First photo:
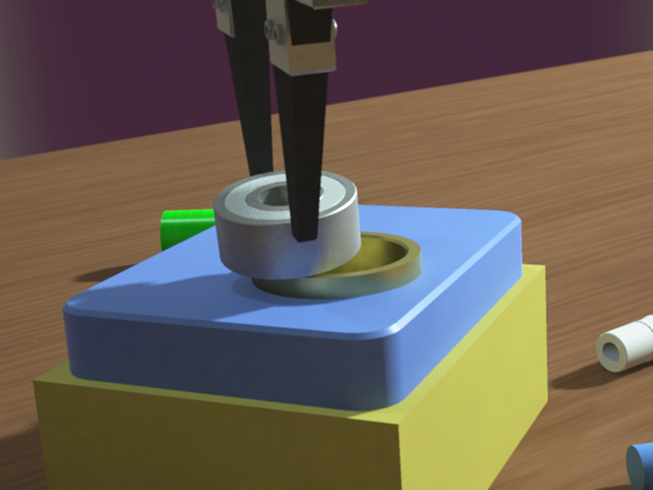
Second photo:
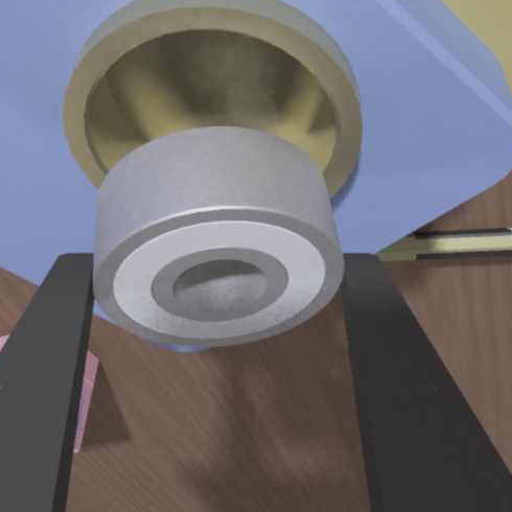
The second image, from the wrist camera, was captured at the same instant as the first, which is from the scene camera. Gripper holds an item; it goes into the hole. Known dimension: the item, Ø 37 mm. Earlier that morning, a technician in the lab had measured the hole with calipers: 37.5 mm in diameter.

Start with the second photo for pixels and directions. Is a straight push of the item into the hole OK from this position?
No. Swing the item's back end 9 degrees left and 3 degrees closer to the camera, pivoting on its leading end. Shift the item 1 mm left and 12 mm closer to the camera. Then push it straight in.
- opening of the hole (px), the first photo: (335, 253)
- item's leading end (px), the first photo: (290, 247)
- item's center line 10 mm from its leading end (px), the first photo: (286, 212)
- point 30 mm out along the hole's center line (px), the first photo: (328, 141)
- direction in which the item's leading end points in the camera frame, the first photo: [0.09, 0.91, 0.41]
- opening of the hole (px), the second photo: (211, 139)
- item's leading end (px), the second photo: (212, 209)
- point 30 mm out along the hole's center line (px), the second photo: (193, 302)
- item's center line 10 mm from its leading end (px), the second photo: (217, 260)
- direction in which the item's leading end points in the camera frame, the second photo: [-0.08, -0.76, 0.65]
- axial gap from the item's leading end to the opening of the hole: 3 mm
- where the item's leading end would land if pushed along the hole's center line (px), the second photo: (213, 195)
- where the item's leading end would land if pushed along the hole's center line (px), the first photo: (291, 259)

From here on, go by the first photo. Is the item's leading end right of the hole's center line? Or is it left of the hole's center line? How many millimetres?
left, 12 mm
